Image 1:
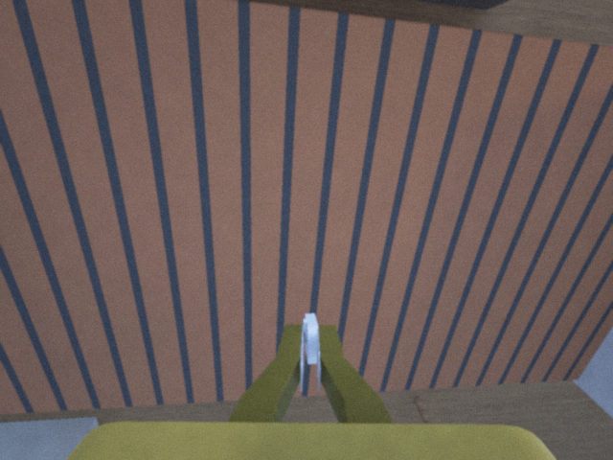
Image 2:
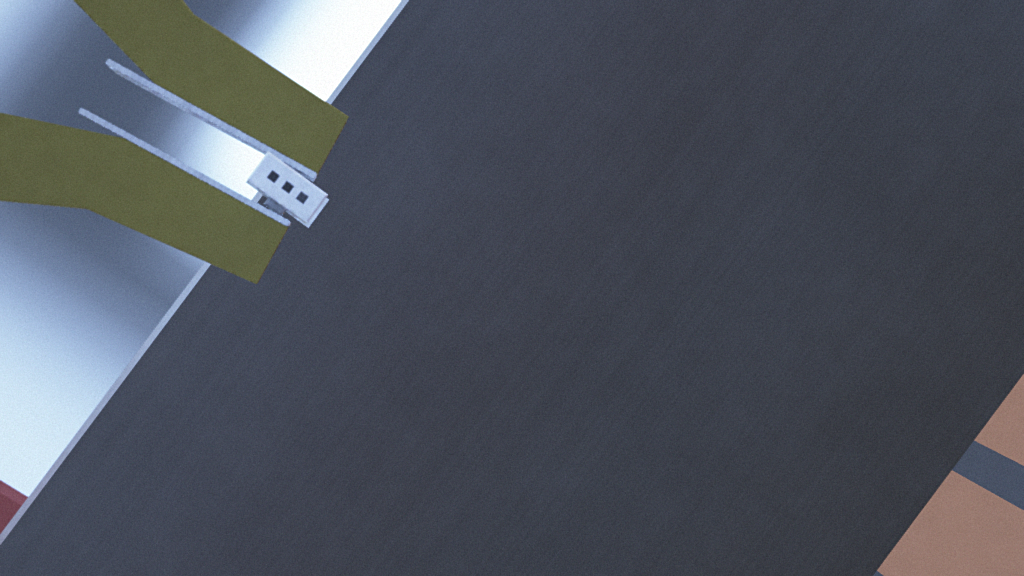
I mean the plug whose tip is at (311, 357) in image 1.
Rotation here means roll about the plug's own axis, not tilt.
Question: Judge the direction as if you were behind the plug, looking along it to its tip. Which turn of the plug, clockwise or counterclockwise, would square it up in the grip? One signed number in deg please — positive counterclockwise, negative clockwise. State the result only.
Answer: -7.4

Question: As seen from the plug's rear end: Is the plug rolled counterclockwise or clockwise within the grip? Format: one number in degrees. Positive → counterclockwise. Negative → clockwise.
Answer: +7.4

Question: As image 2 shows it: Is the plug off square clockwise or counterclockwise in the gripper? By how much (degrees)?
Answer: 7.4° clockwise
